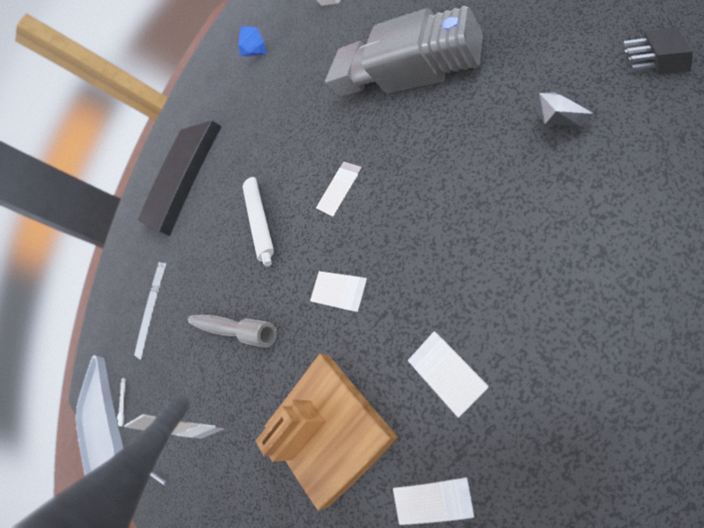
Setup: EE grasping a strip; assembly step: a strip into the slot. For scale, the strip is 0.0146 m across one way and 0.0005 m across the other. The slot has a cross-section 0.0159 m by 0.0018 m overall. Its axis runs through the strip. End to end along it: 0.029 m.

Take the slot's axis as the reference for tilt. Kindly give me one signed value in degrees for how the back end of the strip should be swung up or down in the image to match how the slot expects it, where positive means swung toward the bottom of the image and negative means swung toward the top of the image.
+3°
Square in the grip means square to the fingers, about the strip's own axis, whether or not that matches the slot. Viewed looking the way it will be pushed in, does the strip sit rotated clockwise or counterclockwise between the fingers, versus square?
clockwise
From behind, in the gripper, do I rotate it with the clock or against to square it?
against
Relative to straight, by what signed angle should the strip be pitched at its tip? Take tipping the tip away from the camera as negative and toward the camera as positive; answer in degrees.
+2°
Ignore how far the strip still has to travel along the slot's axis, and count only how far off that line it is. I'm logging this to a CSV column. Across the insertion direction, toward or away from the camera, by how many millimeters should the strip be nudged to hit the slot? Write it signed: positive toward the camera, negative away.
-2.6
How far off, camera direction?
2.6 mm too close to the camera.
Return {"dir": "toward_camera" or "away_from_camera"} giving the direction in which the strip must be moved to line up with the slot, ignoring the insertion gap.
{"dir": "away_from_camera"}
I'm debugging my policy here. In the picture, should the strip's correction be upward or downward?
Upward
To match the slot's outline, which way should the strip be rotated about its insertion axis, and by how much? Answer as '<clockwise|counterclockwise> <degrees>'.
counterclockwise 24
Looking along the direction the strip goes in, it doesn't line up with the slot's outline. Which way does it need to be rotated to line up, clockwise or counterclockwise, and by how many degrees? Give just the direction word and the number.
counterclockwise 24
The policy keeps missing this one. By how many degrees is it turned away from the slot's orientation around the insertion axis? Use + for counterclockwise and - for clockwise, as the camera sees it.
-24°
